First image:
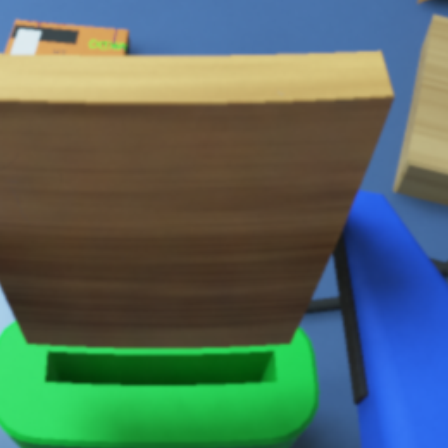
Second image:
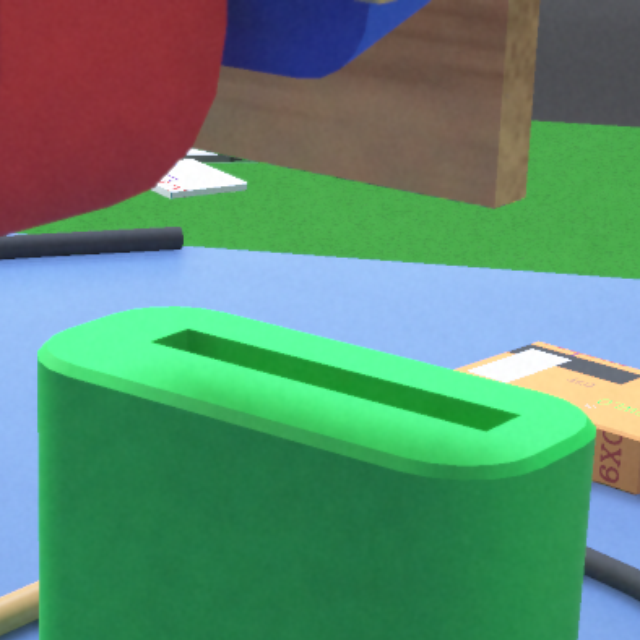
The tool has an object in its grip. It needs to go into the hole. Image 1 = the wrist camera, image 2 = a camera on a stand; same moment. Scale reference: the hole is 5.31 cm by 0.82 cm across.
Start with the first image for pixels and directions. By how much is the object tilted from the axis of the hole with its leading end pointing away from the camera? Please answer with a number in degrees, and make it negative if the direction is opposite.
0
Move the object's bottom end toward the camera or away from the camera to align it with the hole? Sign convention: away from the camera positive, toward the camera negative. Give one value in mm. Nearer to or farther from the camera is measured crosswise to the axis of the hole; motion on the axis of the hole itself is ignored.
0
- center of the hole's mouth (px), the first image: [161, 369]
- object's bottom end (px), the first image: [158, 333]
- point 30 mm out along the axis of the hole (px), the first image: [161, 327]
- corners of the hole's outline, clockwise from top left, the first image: [47, 350], [274, 350], [277, 381], [44, 382]
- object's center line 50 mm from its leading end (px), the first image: [158, 217]
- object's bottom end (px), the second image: [331, 169]
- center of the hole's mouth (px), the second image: [327, 376]
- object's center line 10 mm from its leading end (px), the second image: [334, 89]
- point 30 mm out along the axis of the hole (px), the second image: [337, 147]
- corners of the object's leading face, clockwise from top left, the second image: [153, 142], [187, 133], [525, 199], [494, 209]
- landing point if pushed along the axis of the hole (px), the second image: [322, 376]
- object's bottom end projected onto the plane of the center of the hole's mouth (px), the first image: [158, 371]
